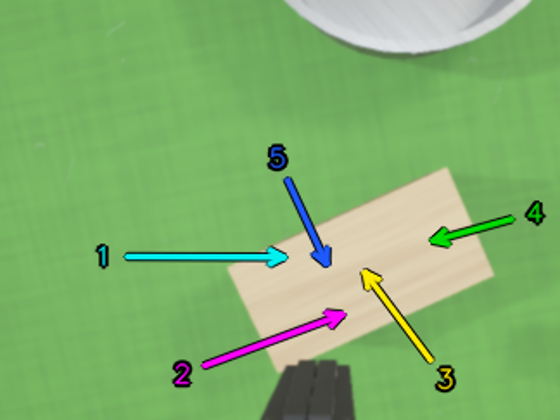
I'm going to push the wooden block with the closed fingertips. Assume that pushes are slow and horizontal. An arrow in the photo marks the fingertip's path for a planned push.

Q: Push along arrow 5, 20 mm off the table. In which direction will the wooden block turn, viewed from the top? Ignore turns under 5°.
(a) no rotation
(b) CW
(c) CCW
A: c
